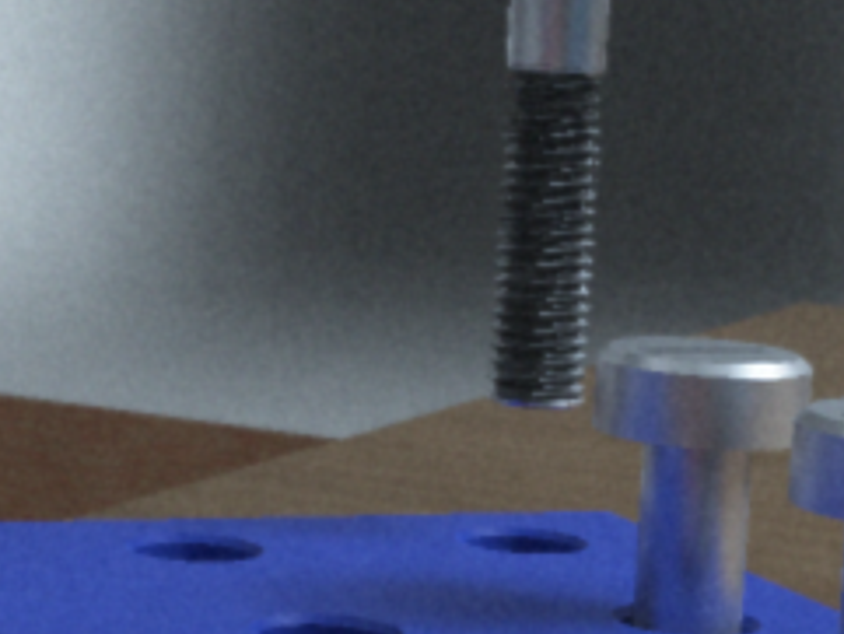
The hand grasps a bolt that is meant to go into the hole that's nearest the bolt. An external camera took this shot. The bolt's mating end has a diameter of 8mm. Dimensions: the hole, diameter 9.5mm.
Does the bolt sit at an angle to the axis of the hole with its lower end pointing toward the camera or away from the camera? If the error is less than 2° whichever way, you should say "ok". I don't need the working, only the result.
ok
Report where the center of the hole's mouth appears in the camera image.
[522, 540]
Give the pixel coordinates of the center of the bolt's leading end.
[534, 401]
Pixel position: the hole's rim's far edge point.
[522, 528]
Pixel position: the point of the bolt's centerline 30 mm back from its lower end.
[558, 25]
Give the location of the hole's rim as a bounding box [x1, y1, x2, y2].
[462, 528, 581, 552]
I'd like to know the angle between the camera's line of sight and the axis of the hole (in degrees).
79°
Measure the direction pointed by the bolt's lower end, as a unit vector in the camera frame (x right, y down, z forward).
[-0.06, 1.00, 0.07]
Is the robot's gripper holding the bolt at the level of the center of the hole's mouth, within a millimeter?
no
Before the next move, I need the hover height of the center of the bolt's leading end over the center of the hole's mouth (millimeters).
11 mm
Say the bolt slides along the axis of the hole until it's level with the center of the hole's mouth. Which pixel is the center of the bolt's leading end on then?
[526, 539]
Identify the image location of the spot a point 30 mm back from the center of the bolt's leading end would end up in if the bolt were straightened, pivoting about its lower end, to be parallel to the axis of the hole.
[558, 25]
